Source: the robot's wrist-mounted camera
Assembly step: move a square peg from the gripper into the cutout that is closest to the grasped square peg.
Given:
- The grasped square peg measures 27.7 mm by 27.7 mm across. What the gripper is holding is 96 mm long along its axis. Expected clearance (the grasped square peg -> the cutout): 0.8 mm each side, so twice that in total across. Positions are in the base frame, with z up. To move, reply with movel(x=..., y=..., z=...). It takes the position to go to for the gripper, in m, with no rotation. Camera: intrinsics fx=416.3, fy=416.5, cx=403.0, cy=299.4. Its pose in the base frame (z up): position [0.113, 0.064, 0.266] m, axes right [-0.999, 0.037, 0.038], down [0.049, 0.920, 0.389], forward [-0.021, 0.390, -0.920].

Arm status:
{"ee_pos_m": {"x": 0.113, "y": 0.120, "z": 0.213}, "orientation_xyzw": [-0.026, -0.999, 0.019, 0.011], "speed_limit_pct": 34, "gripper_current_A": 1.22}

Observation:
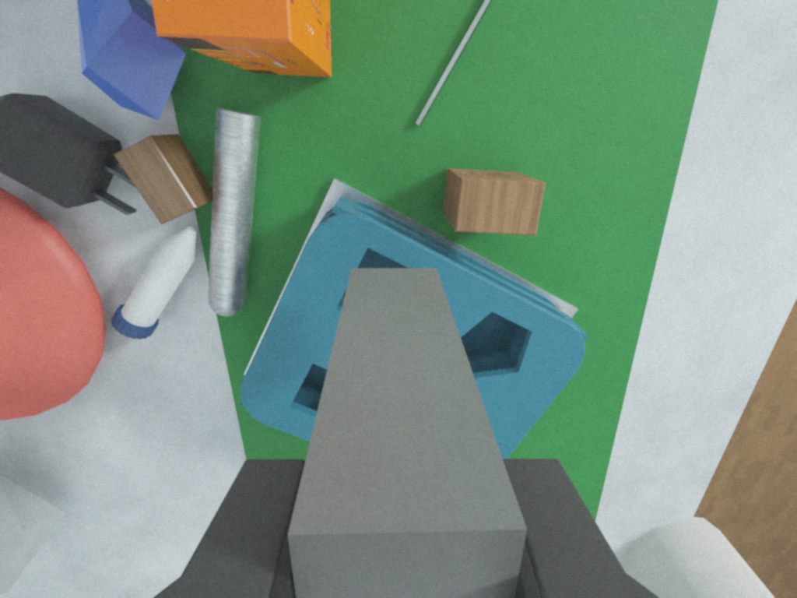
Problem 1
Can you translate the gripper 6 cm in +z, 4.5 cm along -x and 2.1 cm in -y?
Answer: movel(x=0.068, y=0.099, z=0.273)

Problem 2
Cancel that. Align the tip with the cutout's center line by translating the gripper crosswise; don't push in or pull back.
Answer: movel(x=0.117, y=0.126, z=0.213)
